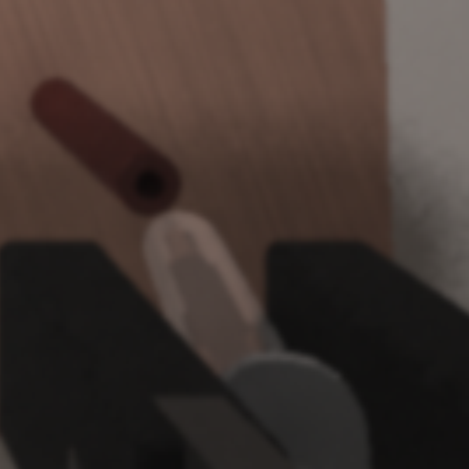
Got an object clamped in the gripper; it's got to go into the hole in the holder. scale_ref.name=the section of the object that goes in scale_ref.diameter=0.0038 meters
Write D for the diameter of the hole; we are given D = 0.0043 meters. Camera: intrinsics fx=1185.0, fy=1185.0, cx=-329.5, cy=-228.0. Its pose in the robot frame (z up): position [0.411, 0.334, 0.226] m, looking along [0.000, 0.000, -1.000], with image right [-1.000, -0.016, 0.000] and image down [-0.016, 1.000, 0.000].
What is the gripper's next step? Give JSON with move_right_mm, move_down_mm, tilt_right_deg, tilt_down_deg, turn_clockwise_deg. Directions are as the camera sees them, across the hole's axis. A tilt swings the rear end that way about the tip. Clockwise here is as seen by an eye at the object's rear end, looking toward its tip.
{"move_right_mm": -0.4, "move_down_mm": -3.3, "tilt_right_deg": 16, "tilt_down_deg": 6, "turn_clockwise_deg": 0}

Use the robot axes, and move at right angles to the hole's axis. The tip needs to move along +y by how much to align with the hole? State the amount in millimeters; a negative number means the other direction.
-3.3

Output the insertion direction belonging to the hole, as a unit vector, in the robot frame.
[0.00, 0.00, -1.00]

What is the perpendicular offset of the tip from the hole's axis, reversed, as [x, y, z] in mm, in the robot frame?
[0.5, -3.3, 0.0]

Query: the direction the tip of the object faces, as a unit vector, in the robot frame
[-0.28, 0.10, -0.95]

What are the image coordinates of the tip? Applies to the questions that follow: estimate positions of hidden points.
[171, 225]

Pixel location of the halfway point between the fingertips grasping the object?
[182, 338]

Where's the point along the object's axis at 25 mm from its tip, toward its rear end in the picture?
[198, 283]

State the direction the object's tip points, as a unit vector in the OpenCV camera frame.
[0.28, 0.10, 0.95]

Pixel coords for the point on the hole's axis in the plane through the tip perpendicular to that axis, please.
[168, 200]

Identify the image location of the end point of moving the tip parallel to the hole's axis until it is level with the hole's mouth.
[153, 208]
